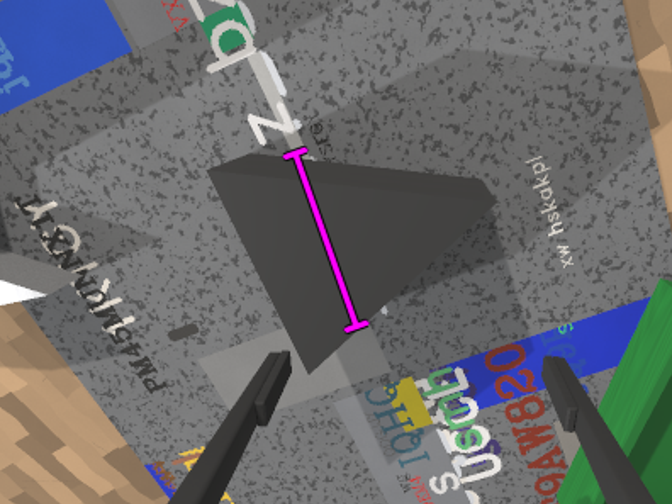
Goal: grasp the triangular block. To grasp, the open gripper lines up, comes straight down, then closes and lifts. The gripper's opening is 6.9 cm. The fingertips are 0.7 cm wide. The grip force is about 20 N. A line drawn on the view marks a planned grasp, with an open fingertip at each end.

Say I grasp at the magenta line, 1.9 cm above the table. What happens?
It's held firmly, and lifts cleanly.
